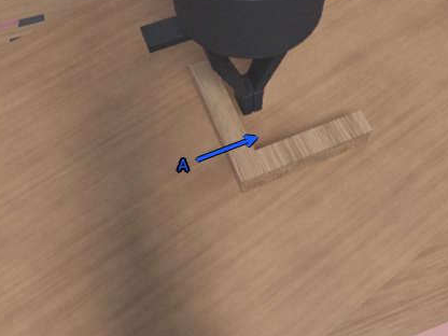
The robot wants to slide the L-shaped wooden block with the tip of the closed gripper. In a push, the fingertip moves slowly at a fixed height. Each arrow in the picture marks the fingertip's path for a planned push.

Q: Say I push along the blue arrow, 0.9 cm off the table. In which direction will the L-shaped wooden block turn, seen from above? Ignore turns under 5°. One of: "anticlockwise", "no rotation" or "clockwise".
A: no rotation
